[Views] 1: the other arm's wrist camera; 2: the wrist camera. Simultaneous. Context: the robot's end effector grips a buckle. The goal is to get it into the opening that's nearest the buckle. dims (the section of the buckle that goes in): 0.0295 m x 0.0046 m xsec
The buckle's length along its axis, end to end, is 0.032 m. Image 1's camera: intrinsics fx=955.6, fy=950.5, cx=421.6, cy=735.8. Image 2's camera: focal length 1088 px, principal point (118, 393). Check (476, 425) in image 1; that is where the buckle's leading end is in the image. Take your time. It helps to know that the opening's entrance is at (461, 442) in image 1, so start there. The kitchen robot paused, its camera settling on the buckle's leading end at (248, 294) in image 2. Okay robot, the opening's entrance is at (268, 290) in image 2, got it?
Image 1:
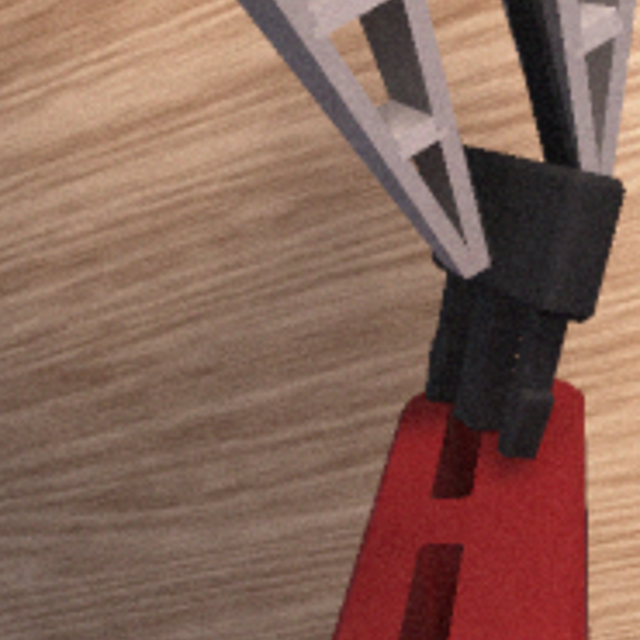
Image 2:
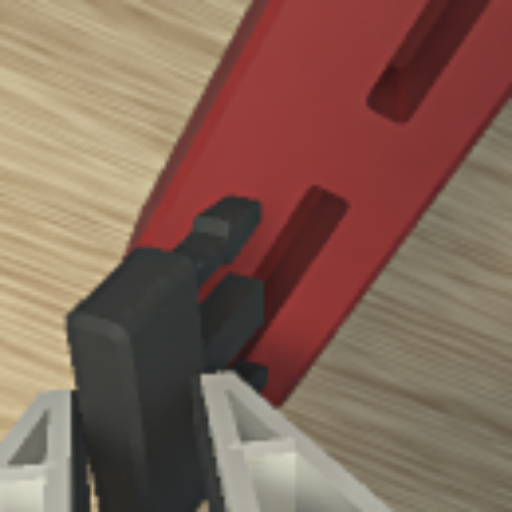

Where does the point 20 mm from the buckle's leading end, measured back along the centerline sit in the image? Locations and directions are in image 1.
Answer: (509, 266)

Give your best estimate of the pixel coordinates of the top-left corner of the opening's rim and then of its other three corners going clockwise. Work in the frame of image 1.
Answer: (452, 396), (488, 393), (471, 497), (429, 500)

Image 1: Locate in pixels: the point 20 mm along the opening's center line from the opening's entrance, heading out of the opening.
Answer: (443, 292)

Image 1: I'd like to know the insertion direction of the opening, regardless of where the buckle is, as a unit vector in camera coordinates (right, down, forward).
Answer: [0.14, 0.72, 0.68]

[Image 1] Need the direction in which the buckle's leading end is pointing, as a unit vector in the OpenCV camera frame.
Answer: [-0.18, 0.83, 0.53]

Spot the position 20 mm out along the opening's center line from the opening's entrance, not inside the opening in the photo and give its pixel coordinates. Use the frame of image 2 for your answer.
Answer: (252, 386)

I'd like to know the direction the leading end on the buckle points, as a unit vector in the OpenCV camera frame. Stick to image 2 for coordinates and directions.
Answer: [0.52, -0.58, 0.62]

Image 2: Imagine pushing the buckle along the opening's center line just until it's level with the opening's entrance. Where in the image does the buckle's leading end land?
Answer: (249, 285)

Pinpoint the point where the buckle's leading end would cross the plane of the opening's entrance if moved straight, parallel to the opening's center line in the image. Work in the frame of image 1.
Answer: (477, 439)

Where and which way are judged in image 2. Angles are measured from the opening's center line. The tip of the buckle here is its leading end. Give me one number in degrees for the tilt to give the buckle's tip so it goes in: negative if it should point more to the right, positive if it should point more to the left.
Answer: +20°

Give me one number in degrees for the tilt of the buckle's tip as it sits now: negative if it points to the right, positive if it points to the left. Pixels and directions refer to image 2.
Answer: -20°

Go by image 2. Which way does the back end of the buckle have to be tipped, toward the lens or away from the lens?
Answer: Toward the lens

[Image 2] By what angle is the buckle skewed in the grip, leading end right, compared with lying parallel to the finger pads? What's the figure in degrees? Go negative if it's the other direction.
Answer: 35

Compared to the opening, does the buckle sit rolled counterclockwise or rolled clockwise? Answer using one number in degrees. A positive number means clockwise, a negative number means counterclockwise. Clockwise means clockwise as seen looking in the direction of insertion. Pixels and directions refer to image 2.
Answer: -30

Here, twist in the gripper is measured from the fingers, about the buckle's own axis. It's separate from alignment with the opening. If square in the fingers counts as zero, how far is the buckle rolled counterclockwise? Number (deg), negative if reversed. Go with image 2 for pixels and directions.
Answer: 2

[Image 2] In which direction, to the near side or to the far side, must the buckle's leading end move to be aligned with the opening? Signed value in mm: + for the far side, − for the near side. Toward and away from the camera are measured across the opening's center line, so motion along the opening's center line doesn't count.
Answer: 0

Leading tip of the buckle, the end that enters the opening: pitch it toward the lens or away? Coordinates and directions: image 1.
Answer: Away

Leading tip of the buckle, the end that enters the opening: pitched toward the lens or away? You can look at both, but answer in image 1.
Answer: Toward the lens

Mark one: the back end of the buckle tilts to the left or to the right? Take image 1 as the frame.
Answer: right
